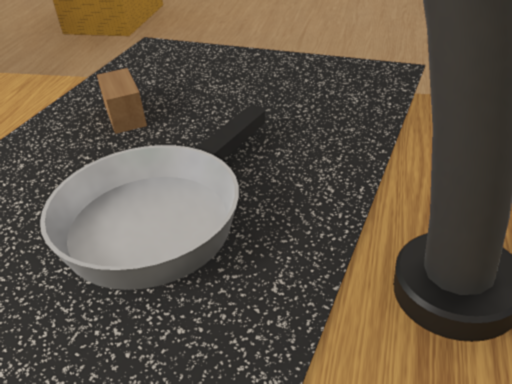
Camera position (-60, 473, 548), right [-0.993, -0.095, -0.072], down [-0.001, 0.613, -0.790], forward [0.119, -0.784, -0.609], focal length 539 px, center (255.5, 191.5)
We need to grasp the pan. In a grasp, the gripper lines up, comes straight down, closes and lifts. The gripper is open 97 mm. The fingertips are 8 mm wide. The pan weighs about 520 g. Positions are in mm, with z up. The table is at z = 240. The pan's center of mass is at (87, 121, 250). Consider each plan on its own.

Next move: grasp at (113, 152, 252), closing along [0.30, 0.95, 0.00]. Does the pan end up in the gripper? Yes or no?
No

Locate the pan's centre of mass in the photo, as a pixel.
(152, 214)

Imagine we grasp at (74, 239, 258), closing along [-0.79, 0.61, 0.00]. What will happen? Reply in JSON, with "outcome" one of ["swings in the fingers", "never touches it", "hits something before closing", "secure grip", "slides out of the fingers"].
{"outcome": "hits something before closing"}
